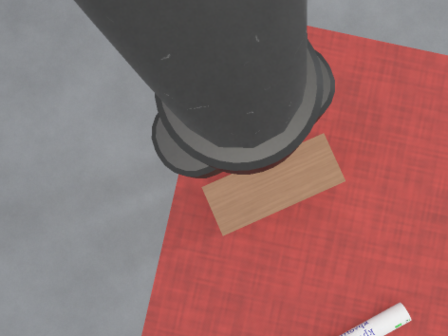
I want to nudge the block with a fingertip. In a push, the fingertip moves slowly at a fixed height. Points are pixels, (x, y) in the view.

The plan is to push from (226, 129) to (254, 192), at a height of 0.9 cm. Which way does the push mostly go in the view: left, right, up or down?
down

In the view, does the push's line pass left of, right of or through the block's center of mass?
Left of it

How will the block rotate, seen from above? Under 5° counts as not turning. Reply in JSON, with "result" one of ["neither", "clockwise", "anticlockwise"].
{"result": "anticlockwise"}
